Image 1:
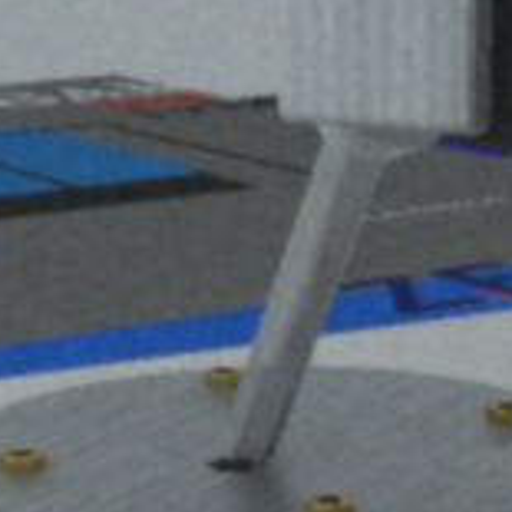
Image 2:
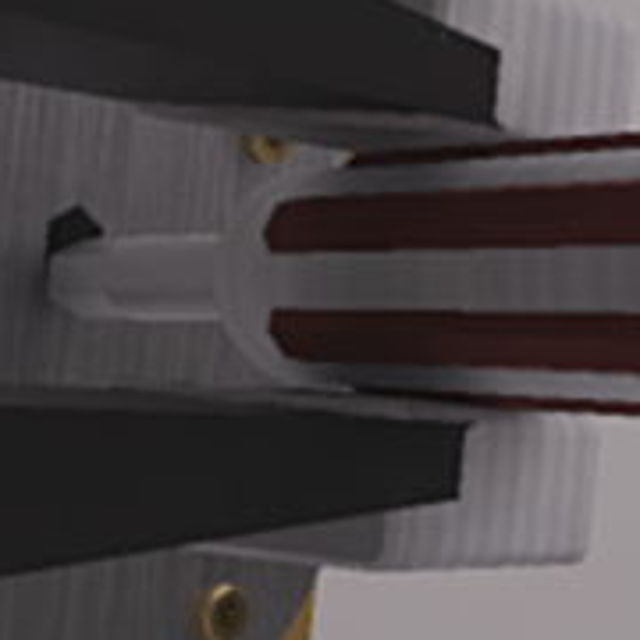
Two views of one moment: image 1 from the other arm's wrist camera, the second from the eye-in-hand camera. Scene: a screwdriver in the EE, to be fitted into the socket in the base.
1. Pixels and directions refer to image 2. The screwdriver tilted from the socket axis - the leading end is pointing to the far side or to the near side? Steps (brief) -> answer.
If it were straight, the screwdriver would be seen about 45° from end-on
It's seen about 22° from end-on
Its back end leans 45 - 22 = 23° to the near side, so its leading end points to the far side
Answer: Far side
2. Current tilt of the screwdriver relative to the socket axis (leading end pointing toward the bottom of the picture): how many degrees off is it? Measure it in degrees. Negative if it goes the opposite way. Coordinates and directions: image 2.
2
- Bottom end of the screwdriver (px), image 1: (246, 448)
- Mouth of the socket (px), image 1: (235, 464)
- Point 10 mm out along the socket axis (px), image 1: (231, 358)
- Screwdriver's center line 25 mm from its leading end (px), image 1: (332, 210)
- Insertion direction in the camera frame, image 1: [0.01, 0.91, 0.41]
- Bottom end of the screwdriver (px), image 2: (82, 278)
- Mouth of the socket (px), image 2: (73, 245)
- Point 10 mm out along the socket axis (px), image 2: (187, 253)
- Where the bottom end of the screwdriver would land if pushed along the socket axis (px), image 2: (71, 277)
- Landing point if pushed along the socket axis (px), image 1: (247, 458)
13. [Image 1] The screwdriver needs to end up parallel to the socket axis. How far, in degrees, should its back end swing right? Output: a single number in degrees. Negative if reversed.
-19
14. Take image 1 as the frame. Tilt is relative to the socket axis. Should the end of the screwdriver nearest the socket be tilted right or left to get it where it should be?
right
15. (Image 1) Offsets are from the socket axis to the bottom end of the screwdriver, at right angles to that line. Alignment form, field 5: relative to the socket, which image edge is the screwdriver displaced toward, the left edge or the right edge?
Right edge
